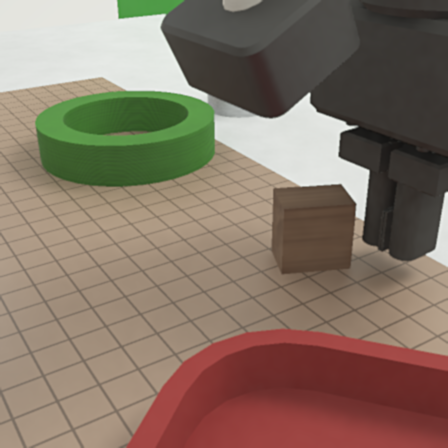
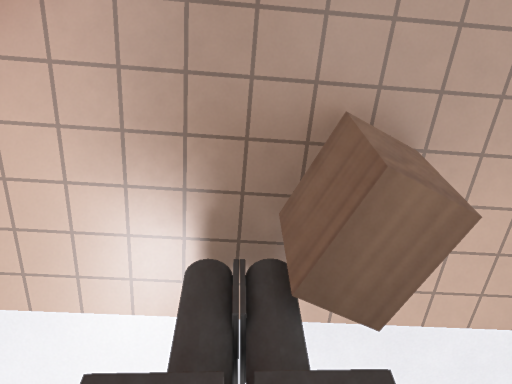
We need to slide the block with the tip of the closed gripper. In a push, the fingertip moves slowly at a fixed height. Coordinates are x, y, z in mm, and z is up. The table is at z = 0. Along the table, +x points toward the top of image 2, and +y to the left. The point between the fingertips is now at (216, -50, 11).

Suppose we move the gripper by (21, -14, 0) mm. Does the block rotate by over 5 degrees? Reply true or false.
true

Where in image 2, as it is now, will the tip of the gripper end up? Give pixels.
(300, 221)

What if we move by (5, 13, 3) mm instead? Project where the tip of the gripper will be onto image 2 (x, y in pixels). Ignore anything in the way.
(183, 288)

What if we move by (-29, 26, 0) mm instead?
(146, 380)
